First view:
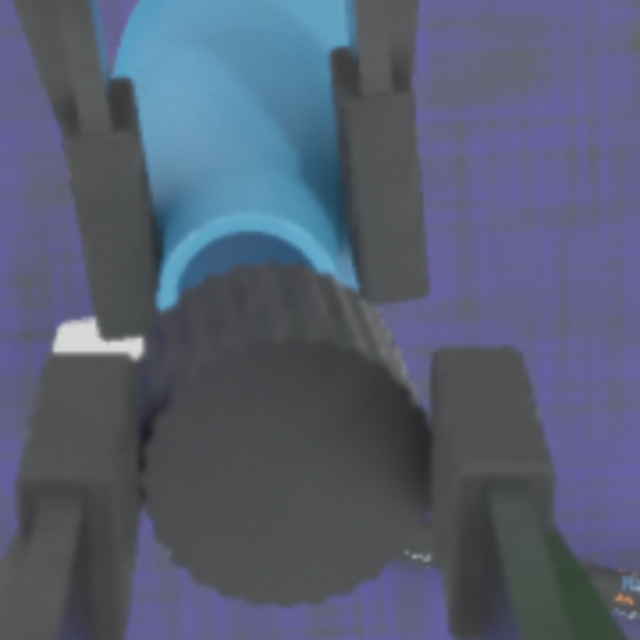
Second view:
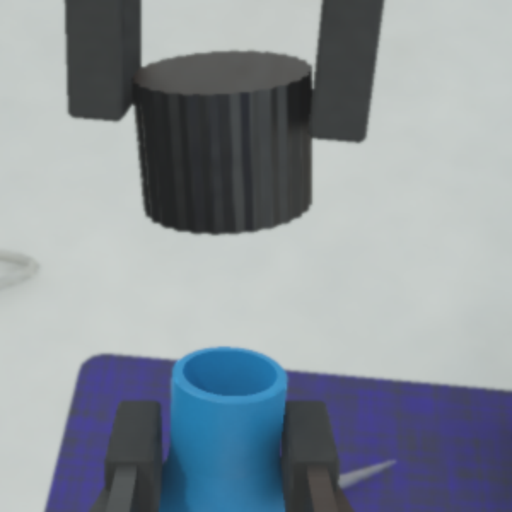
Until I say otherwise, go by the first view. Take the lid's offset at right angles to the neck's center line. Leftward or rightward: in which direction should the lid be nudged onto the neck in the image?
Leftward
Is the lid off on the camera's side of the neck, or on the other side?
the camera's side
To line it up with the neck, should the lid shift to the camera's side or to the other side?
the other side
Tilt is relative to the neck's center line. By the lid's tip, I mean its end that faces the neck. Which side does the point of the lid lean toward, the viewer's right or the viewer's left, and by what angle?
The viewer's left, 6°
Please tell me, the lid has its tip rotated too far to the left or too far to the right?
Too far to the left.
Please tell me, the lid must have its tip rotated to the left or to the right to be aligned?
To the right.
